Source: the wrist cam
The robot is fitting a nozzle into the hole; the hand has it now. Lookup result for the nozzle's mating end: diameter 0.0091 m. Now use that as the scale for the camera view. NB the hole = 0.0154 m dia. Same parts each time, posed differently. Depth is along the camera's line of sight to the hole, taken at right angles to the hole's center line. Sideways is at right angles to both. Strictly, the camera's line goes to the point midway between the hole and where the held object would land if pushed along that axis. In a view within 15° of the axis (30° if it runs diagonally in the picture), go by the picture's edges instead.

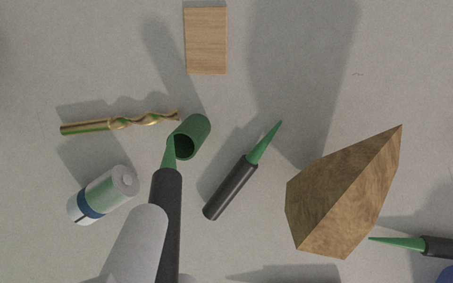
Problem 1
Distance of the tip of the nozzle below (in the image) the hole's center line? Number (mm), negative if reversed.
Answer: -8.8
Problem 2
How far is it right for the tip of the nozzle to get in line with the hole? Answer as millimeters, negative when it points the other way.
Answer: 3.0
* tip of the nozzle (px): [171, 135]
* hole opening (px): [181, 146]
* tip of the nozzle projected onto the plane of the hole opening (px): [175, 131]

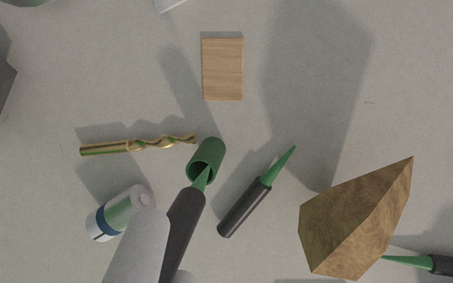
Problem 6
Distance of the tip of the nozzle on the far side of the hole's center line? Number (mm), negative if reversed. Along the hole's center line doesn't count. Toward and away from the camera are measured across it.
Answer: -8.9
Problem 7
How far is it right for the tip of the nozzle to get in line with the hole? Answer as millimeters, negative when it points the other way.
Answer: -2.7
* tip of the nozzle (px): [208, 166]
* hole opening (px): [200, 172]
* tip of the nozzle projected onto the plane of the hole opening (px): [210, 163]

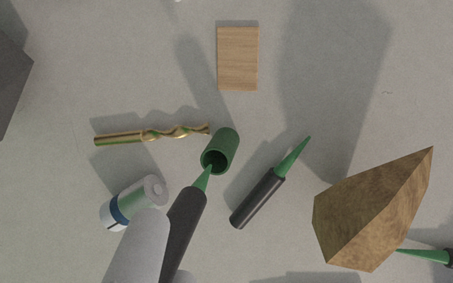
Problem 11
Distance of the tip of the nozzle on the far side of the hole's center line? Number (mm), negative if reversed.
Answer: -1.3
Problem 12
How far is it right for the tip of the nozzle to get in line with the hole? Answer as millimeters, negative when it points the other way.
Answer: 1.3
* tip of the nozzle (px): [210, 165]
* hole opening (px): [215, 161]
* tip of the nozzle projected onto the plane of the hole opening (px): [213, 159]

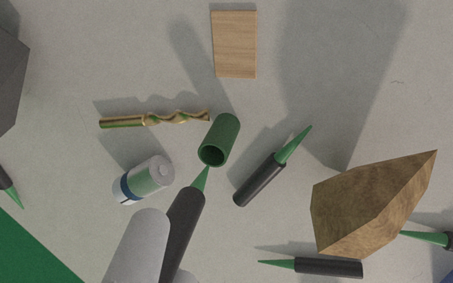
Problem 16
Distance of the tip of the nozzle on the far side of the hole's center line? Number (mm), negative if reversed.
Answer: -1.3
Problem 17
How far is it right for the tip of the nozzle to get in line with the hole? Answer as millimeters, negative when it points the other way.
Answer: -0.6
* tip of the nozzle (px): [208, 166]
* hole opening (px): [212, 155]
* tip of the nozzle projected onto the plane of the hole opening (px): [213, 154]

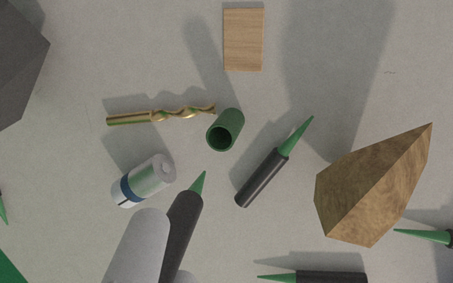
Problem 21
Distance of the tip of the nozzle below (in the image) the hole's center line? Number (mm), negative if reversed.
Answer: 12.3
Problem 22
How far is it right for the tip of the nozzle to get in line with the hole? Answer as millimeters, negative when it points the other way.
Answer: 3.5
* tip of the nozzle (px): [204, 171]
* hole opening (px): [219, 138]
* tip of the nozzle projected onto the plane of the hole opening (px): [214, 155]

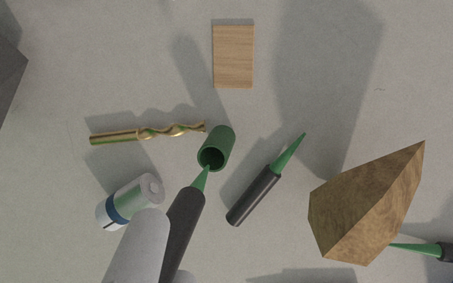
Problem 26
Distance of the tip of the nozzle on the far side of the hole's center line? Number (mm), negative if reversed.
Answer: 0.0
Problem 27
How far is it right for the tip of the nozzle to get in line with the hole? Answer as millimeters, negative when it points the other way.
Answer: 0.0
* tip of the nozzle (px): [208, 166]
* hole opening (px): [211, 158]
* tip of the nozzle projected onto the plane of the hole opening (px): [211, 158]

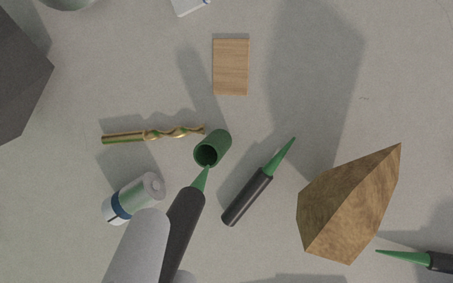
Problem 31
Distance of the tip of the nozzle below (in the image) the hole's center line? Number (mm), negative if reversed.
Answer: -3.1
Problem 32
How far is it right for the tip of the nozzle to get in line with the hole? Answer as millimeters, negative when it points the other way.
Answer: -9.1
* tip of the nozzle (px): [208, 166]
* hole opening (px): [206, 155]
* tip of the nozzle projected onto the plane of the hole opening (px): [219, 152]
